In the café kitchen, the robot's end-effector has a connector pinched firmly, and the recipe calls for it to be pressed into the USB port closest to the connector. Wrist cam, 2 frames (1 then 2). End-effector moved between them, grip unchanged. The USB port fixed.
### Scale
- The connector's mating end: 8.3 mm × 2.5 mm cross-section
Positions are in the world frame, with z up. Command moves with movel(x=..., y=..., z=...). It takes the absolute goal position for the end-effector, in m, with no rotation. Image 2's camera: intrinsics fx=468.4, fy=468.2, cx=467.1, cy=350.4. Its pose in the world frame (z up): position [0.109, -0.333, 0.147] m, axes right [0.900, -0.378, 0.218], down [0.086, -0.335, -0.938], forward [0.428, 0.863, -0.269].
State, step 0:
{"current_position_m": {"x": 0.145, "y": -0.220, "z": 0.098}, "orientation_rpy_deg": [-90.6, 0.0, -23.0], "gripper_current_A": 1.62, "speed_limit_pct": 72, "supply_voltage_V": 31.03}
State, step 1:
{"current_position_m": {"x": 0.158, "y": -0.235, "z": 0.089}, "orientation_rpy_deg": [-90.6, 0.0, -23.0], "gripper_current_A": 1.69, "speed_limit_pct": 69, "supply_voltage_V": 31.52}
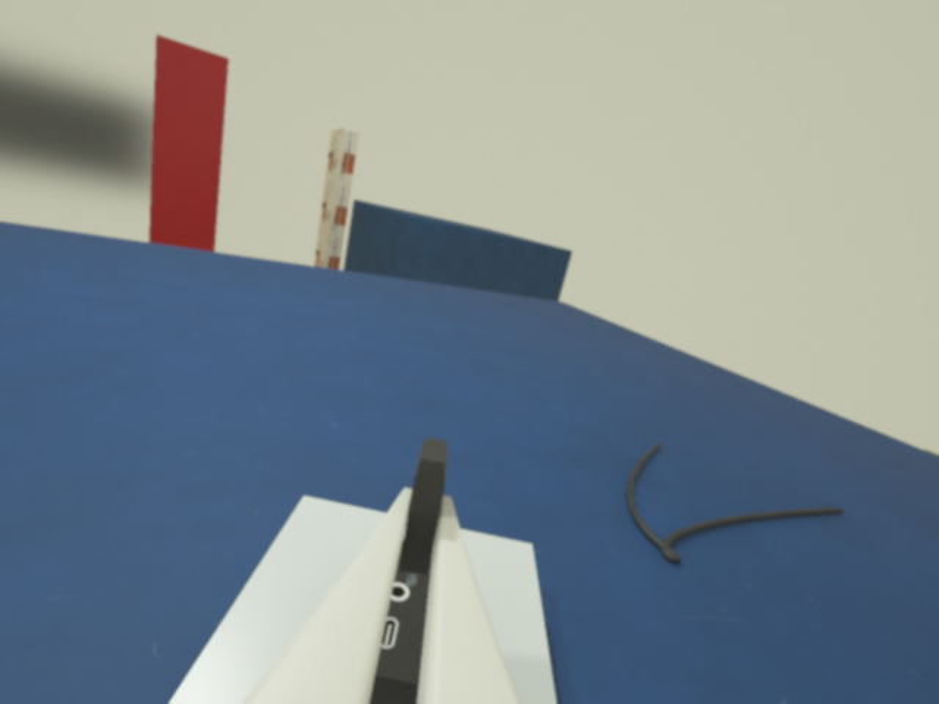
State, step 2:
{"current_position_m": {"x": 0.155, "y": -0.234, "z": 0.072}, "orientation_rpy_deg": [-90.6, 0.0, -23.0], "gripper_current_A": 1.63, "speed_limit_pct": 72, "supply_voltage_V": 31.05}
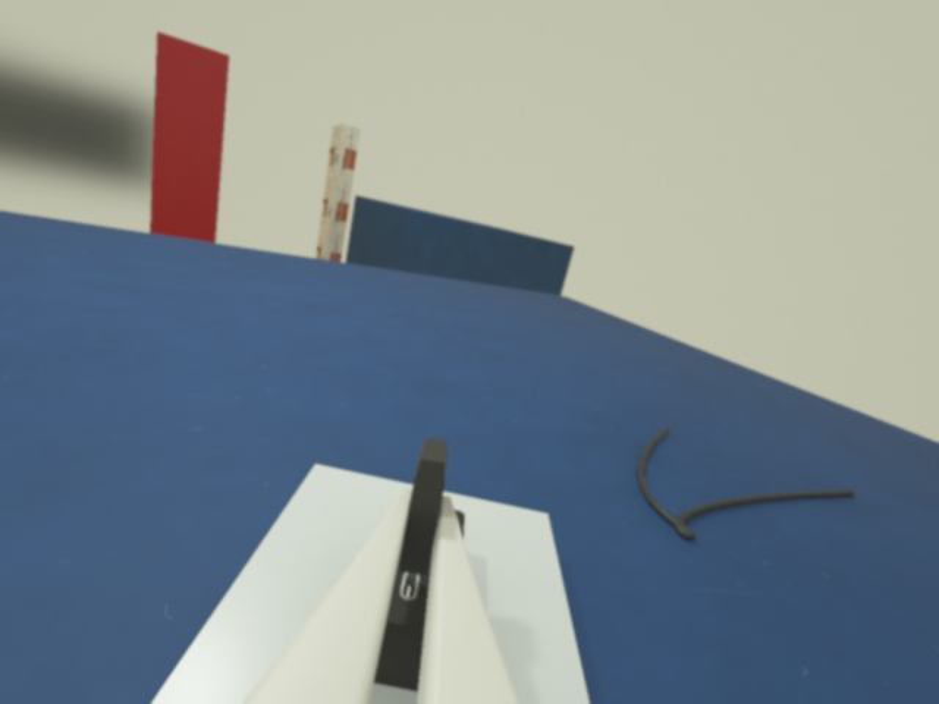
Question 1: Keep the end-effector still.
movel(x=0.155, y=-0.234, z=0.072)
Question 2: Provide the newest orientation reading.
[-90.6, 0.0, -23.0]
